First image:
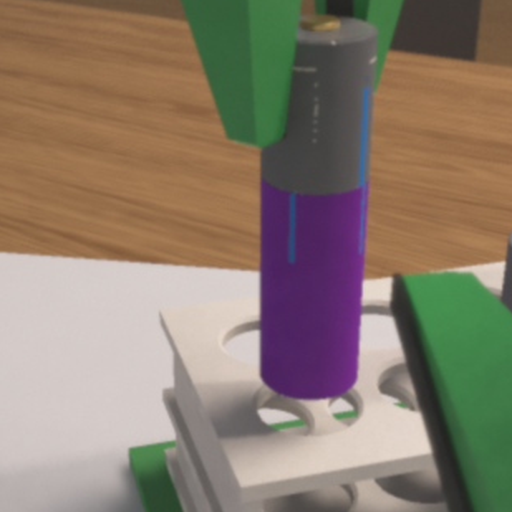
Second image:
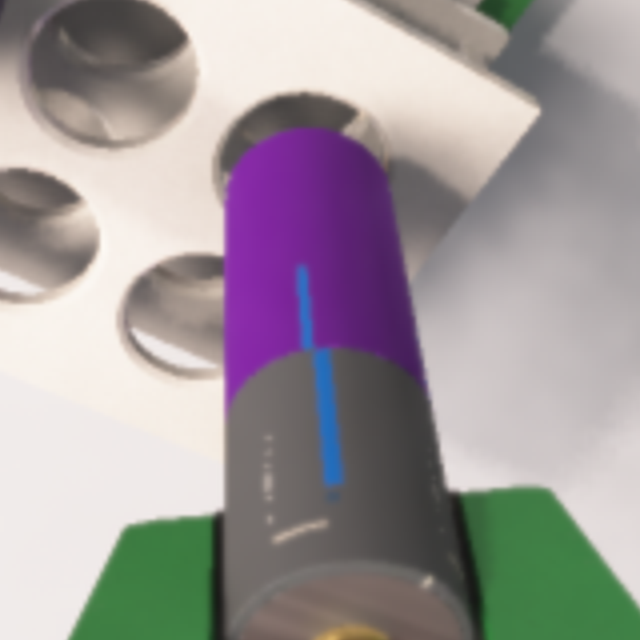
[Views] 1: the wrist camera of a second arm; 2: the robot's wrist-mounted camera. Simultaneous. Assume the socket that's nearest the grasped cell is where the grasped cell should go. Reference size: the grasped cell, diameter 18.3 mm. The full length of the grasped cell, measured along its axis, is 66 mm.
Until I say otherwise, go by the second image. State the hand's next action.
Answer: It's lined up and straight, so push it straight in.
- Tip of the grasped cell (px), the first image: [308, 374]
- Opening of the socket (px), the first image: [307, 402]
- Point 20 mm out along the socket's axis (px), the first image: [311, 310]
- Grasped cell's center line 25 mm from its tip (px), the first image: [312, 253]
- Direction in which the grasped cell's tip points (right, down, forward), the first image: [0.01, 0.90, 0.43]
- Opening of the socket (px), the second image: [303, 171]
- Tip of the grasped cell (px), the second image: [307, 199]
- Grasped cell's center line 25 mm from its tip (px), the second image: [320, 331]
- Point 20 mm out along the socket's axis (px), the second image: [311, 265]
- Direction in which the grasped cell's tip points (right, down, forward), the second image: [-0.08, -0.65, 0.76]
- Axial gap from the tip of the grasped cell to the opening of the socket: 6.5 mm
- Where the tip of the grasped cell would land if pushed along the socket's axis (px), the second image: [305, 170]
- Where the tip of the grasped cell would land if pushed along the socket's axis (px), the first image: [307, 403]

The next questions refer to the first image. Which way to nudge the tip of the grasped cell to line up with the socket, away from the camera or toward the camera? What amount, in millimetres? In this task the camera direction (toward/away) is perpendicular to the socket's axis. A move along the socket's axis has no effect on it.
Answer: Away, 0.2 mm
